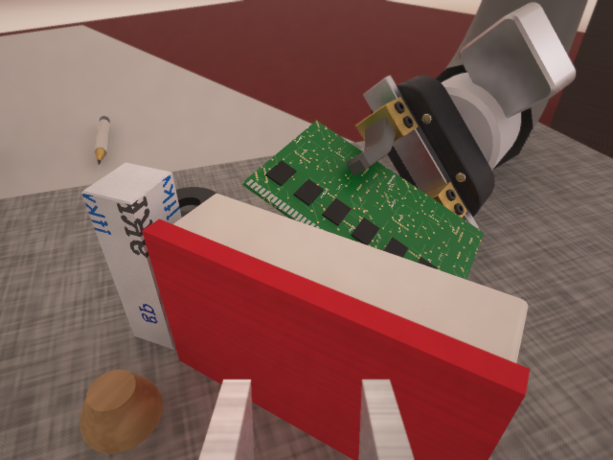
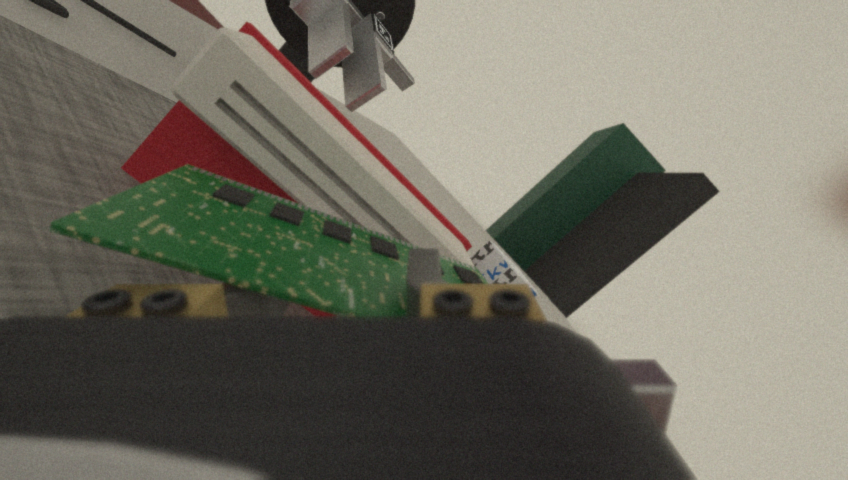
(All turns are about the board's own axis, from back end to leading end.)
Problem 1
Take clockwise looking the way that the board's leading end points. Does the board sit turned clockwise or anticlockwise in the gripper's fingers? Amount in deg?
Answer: Clockwise, 24 deg
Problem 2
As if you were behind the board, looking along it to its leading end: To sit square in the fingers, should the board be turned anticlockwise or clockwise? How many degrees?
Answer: Anticlockwise, 24 deg
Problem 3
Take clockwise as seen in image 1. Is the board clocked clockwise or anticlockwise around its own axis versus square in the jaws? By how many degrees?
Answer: Anticlockwise, 24 deg
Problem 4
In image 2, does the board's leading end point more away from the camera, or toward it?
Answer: Away
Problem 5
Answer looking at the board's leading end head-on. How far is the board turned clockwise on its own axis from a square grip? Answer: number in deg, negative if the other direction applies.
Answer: -24
